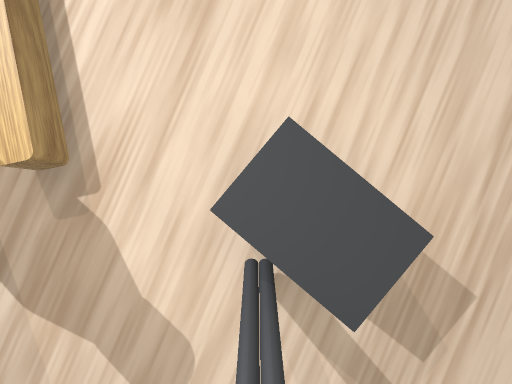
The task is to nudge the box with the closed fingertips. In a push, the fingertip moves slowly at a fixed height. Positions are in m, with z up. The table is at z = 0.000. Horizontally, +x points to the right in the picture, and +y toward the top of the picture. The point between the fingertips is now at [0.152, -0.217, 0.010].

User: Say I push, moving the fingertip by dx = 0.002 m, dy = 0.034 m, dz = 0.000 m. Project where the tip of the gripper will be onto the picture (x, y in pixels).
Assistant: [263, 202]

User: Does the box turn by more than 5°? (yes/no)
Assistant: yes
